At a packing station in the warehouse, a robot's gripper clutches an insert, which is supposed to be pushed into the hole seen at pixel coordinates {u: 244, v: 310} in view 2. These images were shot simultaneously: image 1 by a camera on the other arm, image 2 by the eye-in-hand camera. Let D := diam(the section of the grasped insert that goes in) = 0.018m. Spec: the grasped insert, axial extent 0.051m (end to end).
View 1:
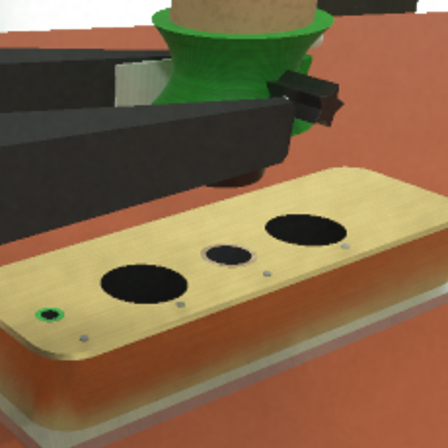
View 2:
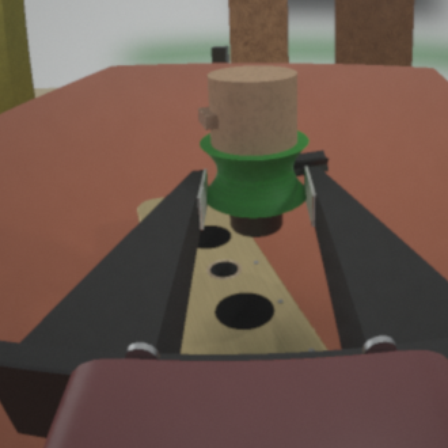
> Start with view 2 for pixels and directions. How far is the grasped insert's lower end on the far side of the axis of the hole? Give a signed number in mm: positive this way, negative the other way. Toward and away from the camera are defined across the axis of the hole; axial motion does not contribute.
+13.7
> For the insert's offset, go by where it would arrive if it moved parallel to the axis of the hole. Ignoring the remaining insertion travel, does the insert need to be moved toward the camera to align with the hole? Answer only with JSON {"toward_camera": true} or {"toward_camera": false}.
{"toward_camera": true}
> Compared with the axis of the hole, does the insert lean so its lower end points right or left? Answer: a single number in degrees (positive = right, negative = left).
0.0
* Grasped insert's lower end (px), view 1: (221, 173)
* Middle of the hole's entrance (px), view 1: (143, 283)
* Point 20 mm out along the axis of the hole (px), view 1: (150, 200)
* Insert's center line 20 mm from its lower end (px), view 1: (233, 73)
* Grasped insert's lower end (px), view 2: (256, 224)
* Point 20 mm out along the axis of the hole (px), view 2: (242, 262)
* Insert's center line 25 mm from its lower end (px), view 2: (254, 155)
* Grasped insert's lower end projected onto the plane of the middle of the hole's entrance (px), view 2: (258, 286)
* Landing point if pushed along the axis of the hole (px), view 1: (207, 284)
